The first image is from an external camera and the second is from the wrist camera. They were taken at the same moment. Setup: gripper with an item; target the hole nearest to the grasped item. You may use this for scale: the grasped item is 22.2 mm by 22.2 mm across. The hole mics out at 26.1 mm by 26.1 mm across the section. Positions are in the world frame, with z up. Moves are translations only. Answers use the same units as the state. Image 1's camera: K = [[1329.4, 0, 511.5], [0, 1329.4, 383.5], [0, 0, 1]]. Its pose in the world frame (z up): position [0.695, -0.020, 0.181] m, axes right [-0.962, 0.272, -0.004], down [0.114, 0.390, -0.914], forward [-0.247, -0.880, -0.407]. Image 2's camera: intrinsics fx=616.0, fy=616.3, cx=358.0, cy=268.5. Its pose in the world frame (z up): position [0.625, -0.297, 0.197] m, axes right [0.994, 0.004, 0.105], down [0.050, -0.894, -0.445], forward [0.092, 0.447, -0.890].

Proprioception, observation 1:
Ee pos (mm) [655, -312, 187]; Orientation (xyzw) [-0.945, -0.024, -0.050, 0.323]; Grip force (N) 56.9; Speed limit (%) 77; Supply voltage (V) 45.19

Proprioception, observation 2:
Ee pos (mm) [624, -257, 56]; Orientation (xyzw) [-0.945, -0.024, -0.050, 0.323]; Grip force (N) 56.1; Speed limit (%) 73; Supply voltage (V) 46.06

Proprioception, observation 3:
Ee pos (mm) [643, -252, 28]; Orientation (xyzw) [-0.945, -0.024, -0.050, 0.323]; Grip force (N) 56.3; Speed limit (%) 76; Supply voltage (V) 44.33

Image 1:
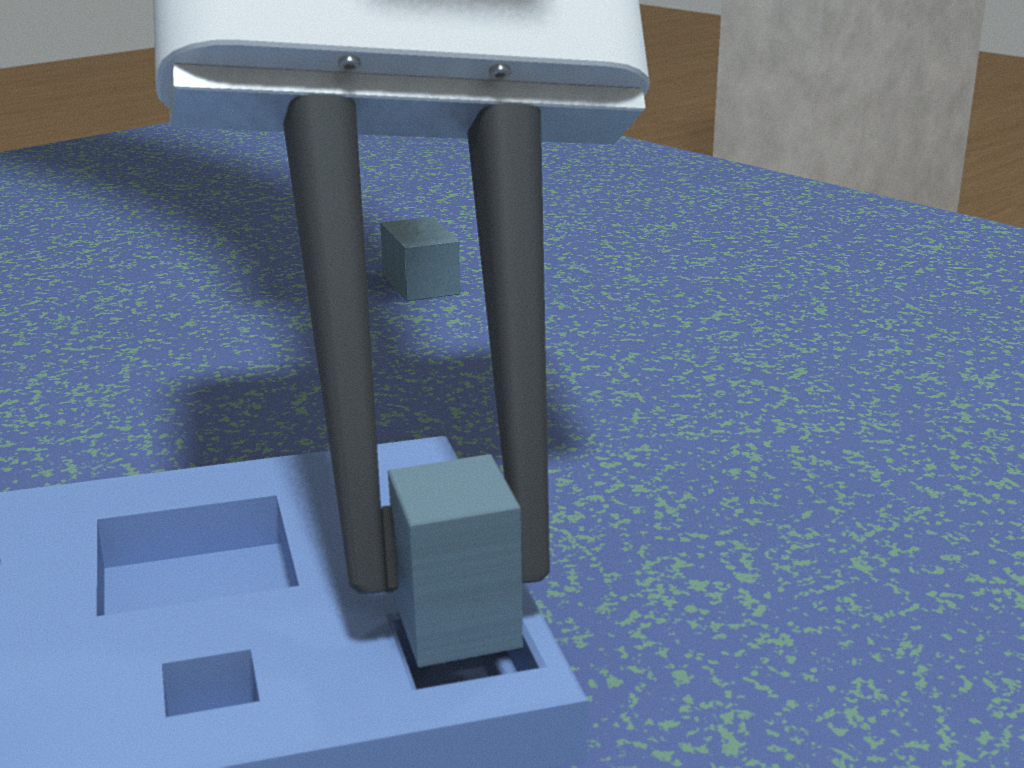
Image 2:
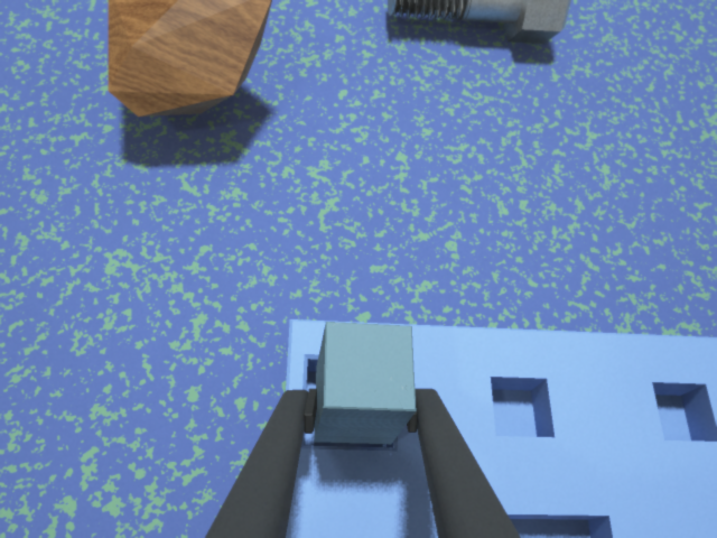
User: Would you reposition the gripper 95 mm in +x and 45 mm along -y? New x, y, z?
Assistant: [738, -297, 28]
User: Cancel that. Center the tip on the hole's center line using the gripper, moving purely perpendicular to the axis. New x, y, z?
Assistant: [642, -250, 28]
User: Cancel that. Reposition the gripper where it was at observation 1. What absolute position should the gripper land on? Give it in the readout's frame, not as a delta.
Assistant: [655, -312, 187]
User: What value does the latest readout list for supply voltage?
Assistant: 44.33 V
